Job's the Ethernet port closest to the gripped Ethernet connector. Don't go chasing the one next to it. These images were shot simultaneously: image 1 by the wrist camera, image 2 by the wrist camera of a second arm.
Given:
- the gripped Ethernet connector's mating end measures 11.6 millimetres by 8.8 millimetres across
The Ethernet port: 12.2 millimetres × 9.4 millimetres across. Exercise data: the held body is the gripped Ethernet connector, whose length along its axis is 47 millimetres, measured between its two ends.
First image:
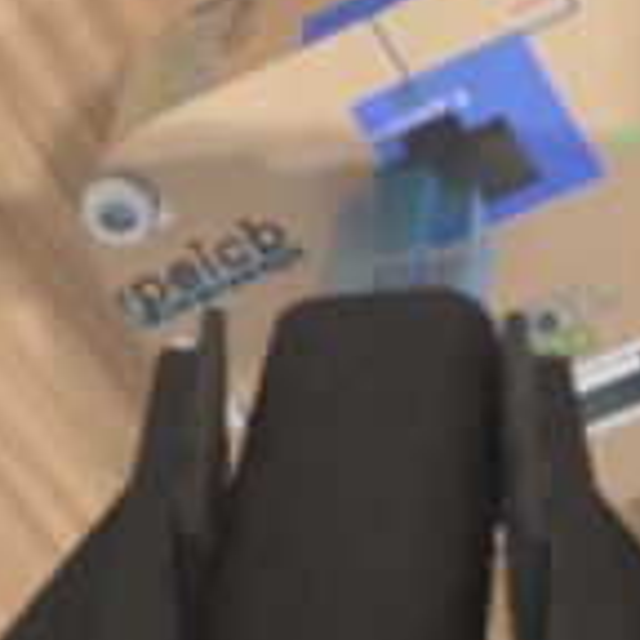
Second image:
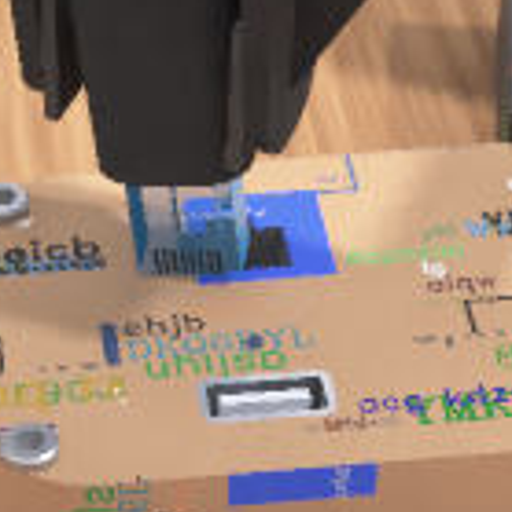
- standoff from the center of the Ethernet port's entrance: 0.8 mm
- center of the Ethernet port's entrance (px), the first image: (457, 176)
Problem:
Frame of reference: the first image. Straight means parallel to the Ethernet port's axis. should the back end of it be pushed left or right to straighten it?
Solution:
right
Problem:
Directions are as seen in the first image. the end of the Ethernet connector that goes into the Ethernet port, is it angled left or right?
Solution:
right
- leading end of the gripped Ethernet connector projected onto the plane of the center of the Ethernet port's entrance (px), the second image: (194, 263)
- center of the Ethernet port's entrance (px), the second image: (234, 250)
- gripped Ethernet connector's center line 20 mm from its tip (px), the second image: (174, 114)
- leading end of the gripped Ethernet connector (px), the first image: (416, 223)
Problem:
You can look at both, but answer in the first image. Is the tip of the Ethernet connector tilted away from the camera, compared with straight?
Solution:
No
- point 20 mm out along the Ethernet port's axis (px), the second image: (238, 107)
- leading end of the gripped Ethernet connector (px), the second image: (194, 258)
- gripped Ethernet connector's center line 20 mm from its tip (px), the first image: (382, 407)
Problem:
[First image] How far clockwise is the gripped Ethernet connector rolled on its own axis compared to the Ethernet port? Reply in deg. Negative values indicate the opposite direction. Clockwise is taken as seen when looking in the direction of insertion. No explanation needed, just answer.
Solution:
16
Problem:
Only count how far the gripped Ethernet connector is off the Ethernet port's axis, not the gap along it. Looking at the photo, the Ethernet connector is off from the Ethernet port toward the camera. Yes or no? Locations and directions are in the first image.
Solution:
No
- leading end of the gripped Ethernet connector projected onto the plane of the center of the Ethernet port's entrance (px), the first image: (416, 216)
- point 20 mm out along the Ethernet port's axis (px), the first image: (461, 349)
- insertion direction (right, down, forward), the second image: [0.03, 0.71, 0.70]
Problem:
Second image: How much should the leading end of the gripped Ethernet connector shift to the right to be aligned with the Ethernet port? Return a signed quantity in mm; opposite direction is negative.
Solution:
4.5
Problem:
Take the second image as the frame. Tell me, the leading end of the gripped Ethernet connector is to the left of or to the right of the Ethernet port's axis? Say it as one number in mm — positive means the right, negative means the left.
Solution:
-4.5
